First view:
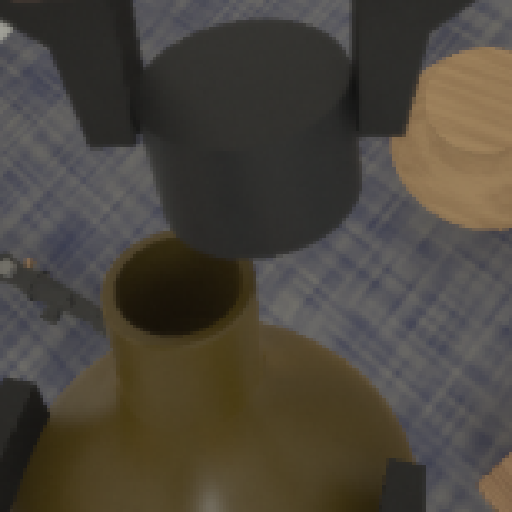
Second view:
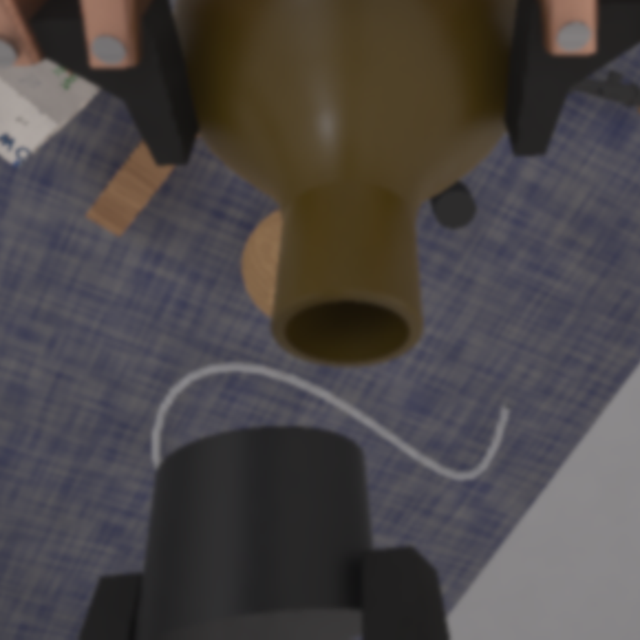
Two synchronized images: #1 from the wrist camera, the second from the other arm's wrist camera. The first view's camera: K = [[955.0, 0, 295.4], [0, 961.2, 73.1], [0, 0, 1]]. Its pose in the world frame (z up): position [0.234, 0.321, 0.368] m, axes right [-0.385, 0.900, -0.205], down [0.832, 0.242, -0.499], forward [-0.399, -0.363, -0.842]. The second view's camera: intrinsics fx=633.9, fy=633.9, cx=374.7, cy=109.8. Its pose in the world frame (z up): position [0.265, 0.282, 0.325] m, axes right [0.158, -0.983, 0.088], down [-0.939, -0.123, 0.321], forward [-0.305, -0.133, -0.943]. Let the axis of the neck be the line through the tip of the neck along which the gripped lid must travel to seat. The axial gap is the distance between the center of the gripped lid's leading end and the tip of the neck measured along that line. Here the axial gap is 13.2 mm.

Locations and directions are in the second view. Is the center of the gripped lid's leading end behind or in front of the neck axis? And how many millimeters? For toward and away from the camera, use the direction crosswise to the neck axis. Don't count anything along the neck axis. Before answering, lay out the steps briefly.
The second view: leading end at (262, 466), neck at (347, 333)
The first view: leading end at (262, 186), neck at (178, 283)
Let g be the gap along the axis, d the offset away from the second view's camera, and s the offset to the right in the second view
s ≈ -9.1 mm
In the second view it looks 14.6 mm out along the axis: 0.88 g + 0.47 d + 0.03 s = 14.6
In the first view it looks 11.3 mm across the axis (right is positive): 0.55 d - 0.83 s = 11.3
Solving: g = 13.3 mm, d = 6.8 mm
Answer: Behind, 6.8 mm
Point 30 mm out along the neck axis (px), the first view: (148, 91)
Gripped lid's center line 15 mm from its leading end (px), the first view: (242, 82)
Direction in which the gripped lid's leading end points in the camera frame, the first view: [0.13, 0.81, 0.57]
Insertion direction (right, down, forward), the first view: [0.03, 0.80, 0.60]
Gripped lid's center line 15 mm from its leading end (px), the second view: (261, 631)
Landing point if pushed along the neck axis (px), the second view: (274, 356)
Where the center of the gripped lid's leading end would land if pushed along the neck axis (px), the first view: (267, 263)
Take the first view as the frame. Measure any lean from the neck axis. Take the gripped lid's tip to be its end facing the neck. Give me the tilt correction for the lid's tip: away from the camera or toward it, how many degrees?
Away from the camera, 3°
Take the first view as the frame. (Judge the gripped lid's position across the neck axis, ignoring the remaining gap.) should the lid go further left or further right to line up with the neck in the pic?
further left
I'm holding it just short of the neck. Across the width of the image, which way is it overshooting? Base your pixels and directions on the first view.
To the right.
